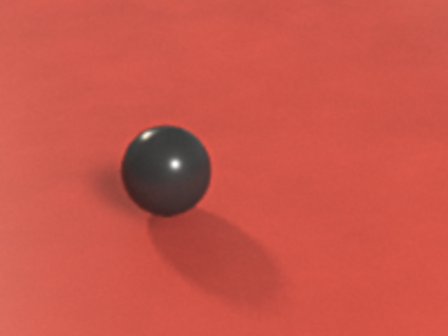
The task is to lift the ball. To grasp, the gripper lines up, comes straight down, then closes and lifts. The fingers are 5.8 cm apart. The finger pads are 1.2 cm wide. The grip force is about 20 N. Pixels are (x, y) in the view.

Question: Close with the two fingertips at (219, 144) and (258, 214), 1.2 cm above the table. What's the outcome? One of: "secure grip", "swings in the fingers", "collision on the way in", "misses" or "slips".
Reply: misses
